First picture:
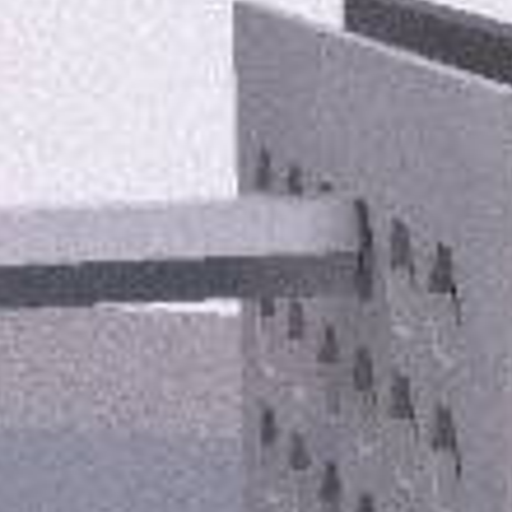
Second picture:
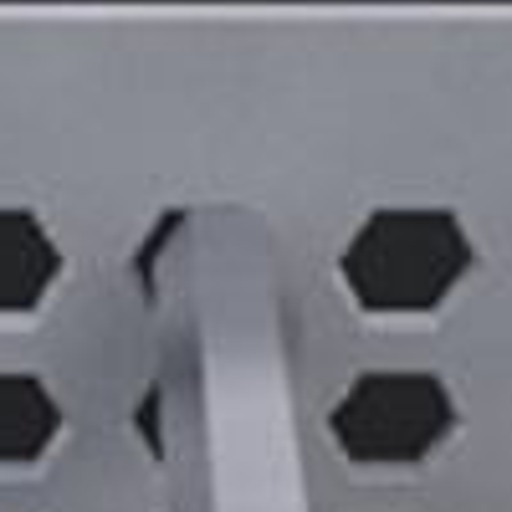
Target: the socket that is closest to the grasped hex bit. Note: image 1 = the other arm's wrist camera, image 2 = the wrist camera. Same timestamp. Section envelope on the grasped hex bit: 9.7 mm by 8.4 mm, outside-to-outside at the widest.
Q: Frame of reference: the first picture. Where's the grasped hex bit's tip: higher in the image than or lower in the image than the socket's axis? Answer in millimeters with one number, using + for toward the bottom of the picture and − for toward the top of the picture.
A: -1.0
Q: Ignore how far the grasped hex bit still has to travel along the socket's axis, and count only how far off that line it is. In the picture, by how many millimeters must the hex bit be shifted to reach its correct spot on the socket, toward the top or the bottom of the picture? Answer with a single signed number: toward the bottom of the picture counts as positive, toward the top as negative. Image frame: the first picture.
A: +1.0 mm
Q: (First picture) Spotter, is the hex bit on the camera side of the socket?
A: Yes
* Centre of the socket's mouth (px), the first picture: (361, 254)
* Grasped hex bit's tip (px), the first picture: (353, 243)
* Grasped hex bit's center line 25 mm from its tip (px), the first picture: (65, 254)
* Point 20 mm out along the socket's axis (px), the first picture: (134, 263)
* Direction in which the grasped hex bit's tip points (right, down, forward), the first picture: [0.94, -0.06, 0.34]
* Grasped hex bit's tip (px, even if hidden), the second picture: (222, 260)
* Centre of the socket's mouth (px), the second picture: (201, 269)
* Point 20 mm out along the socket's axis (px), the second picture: (214, 416)
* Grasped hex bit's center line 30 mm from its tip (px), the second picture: (249, 498)
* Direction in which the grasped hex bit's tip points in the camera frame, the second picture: [0.00, -0.54, 0.84]
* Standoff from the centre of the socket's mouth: 1.0 mm
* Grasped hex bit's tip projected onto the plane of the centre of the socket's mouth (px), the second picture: (222, 254)
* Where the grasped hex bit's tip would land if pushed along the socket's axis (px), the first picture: (365, 243)
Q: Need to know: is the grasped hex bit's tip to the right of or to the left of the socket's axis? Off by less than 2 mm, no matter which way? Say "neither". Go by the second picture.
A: neither
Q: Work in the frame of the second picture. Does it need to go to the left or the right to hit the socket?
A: left
